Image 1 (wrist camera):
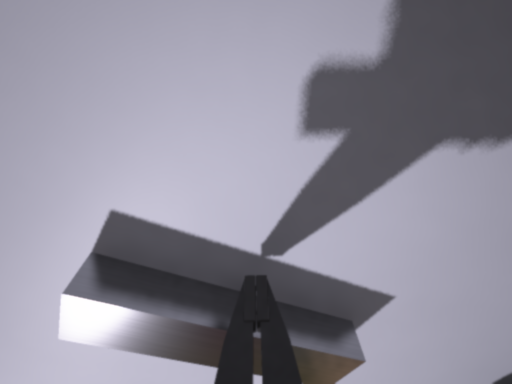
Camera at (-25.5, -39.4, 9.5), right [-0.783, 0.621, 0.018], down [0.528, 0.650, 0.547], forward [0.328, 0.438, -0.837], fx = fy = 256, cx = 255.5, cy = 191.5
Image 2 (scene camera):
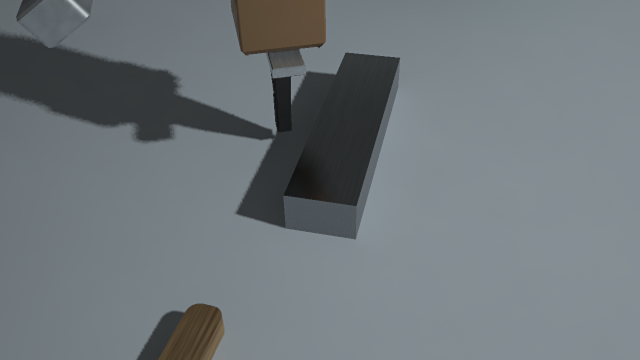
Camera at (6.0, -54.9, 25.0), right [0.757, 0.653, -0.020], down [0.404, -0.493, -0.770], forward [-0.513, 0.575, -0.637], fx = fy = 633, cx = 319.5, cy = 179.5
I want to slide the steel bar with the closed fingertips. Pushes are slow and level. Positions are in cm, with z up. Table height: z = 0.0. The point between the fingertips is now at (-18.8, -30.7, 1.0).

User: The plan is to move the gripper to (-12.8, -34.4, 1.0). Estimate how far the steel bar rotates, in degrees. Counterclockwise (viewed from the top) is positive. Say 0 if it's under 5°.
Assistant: 11

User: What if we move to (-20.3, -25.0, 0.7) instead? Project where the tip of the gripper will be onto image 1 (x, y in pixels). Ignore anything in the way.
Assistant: (335, 312)
